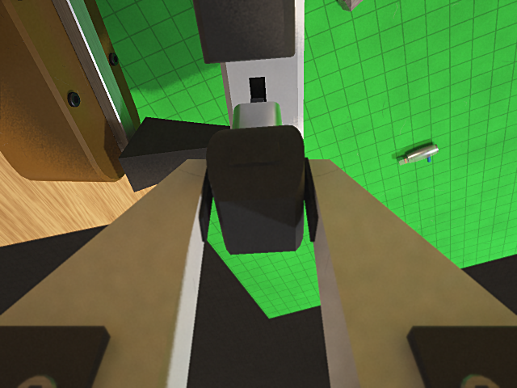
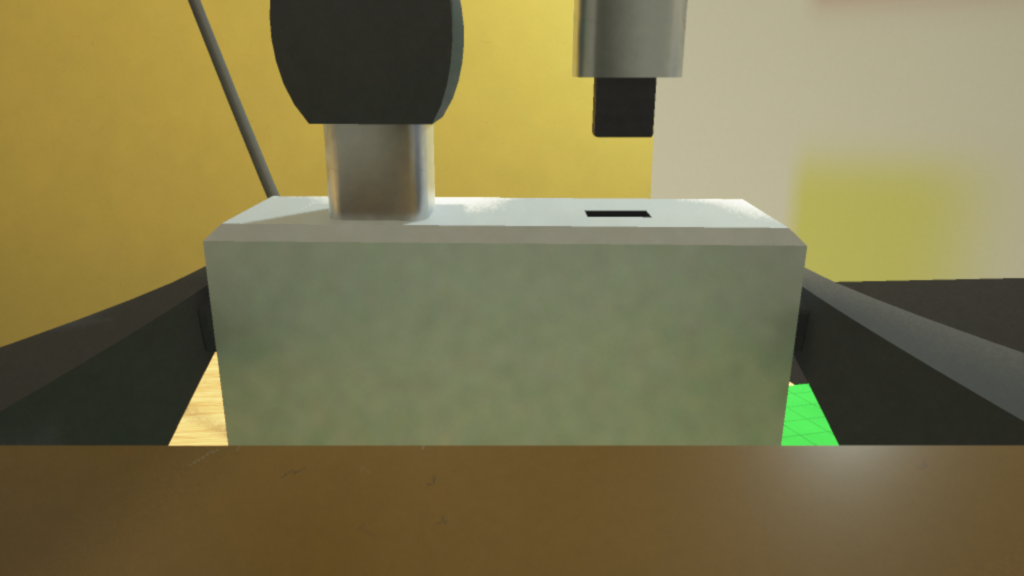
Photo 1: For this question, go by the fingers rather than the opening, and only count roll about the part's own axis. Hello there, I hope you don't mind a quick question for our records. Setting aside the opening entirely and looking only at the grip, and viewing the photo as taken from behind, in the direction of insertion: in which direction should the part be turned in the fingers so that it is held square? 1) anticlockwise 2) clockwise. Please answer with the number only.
2
